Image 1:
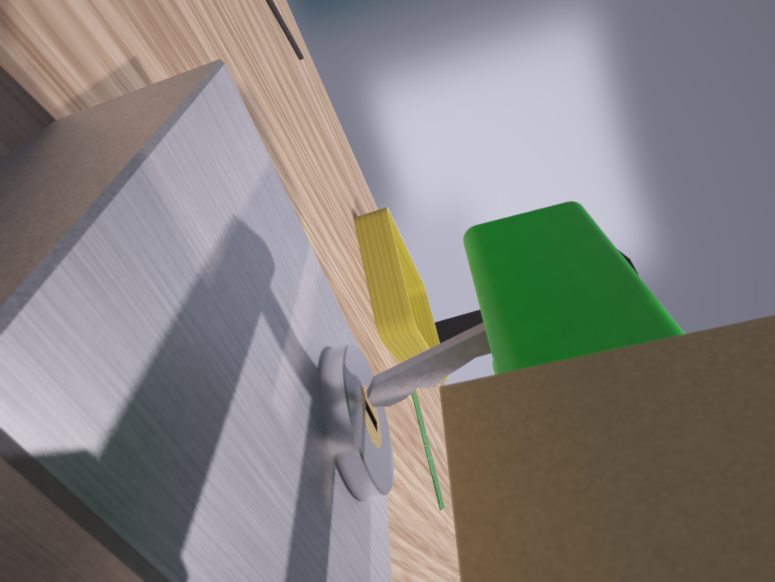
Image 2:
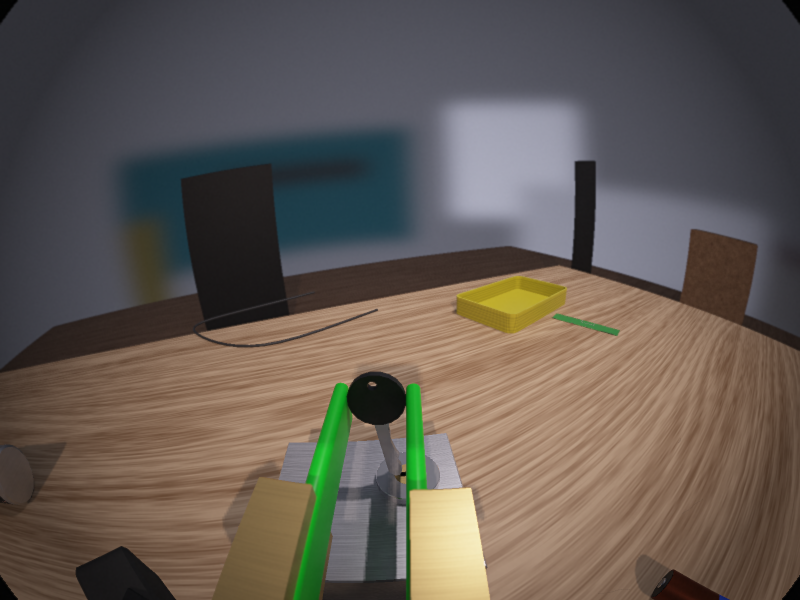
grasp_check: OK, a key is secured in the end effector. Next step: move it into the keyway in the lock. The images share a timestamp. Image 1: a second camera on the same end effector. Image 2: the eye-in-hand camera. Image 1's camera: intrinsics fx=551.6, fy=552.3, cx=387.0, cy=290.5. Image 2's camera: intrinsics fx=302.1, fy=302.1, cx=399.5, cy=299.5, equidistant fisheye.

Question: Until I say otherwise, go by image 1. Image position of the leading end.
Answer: (369, 399)
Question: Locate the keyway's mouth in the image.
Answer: (371, 416)
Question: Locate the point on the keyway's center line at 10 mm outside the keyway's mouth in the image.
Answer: (417, 404)
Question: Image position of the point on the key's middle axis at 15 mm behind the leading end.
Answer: (435, 366)
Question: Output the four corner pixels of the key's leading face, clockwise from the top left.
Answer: (366, 391), (371, 398), (372, 406), (367, 399)
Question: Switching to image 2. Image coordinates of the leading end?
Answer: (397, 473)
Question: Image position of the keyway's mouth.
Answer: (407, 473)
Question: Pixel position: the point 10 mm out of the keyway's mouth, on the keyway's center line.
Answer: (407, 461)
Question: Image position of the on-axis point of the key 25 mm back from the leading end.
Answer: (386, 435)
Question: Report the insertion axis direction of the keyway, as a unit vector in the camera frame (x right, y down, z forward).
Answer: [0.05, 0.94, 0.33]
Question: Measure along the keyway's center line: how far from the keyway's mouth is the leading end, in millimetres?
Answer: 1.4 mm
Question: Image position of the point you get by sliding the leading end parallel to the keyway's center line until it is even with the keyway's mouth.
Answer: (397, 474)
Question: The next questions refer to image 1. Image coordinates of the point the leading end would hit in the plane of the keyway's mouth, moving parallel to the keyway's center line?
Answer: (363, 400)
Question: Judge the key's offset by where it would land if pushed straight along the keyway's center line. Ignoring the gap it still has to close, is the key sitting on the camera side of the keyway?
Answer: Yes
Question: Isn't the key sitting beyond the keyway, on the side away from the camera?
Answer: No
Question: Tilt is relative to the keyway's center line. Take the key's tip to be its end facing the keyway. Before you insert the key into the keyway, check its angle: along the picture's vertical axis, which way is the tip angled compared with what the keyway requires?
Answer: Down
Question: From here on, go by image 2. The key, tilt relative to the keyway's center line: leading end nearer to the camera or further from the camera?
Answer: nearer
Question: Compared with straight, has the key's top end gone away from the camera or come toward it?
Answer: Away
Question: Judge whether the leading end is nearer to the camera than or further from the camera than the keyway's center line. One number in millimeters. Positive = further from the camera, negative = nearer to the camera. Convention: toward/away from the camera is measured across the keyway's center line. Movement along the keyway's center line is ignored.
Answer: -0.3
